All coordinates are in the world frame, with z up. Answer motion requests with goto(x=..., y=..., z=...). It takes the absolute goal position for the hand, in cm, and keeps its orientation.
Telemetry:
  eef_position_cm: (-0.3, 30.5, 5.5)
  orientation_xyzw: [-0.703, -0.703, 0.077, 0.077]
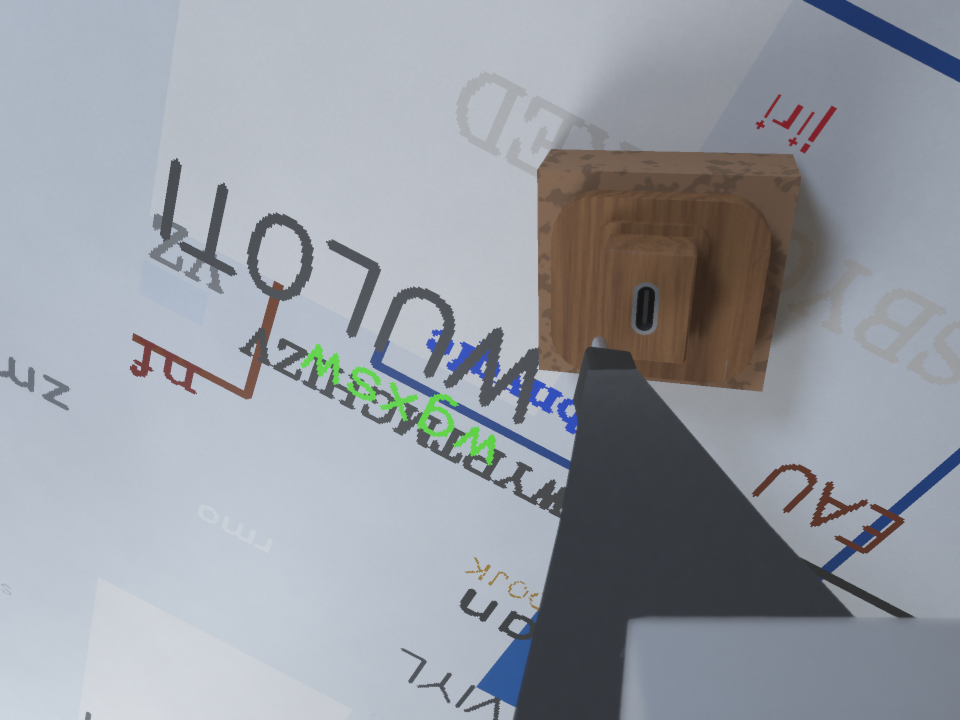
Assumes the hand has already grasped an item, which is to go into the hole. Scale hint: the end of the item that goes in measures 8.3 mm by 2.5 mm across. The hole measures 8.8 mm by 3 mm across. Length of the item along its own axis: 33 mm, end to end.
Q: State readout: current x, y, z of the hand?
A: (-0.3, 30.5, 5.5)
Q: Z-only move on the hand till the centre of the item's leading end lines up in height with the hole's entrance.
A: goto(x=-0.3, y=30.5, z=5.1)
